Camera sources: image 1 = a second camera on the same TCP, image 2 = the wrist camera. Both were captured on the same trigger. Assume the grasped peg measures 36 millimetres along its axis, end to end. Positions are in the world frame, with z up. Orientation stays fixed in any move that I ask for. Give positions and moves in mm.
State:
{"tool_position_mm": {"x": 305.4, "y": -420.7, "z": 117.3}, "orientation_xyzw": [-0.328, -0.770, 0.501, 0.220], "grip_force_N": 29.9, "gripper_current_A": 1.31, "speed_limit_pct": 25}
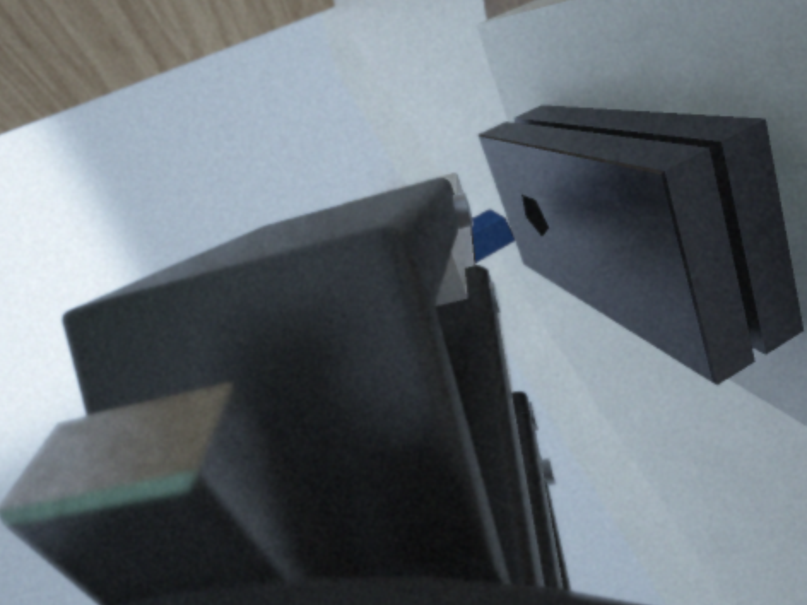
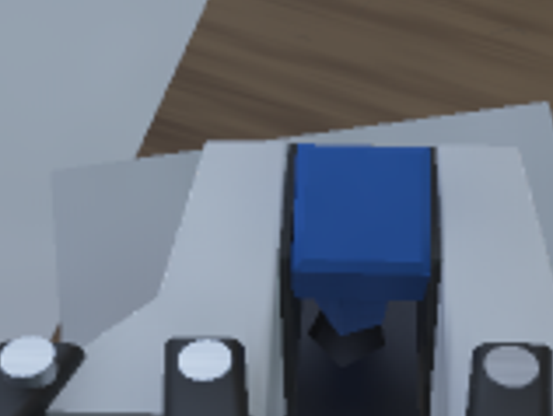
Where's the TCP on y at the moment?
-420.7 mm
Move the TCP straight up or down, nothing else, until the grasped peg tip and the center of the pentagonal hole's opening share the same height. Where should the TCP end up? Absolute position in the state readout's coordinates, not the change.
{"x": 305.4, "y": -420.7, "z": 110.0}
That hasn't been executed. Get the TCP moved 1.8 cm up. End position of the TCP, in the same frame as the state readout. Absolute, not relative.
{"x": 305.4, "y": -420.7, "z": 135.3}
